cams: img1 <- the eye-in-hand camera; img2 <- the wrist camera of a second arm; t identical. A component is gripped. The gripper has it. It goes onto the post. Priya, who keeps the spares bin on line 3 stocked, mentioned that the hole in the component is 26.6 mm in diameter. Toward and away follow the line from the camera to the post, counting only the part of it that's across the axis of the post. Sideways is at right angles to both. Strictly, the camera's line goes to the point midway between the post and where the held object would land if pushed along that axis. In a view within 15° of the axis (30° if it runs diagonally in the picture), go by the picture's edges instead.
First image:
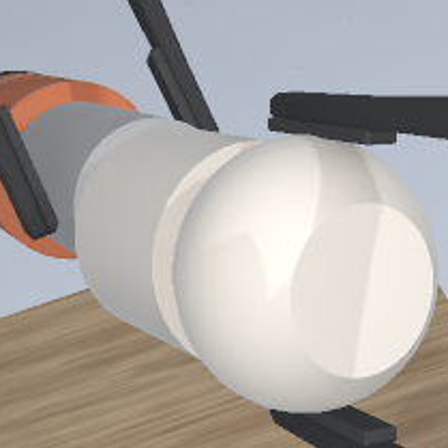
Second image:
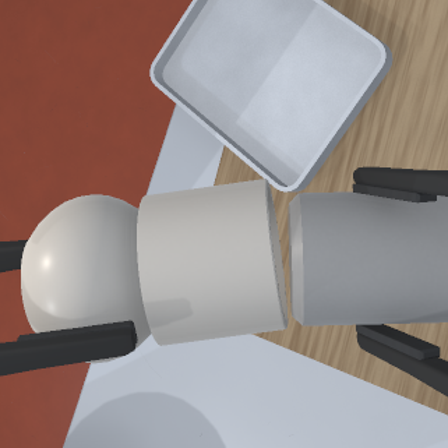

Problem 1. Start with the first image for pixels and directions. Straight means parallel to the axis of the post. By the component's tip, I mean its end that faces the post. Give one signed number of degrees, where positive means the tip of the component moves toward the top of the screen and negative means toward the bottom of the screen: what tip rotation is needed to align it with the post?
3
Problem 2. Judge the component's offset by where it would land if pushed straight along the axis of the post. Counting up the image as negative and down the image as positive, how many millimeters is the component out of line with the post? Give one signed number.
+2.7 mm
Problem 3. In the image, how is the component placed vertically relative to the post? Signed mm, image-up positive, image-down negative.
-2.7 mm
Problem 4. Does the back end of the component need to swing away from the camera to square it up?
No
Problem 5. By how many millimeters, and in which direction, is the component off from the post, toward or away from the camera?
1.5 mm away from the camera
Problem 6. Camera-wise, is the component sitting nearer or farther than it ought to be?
farther
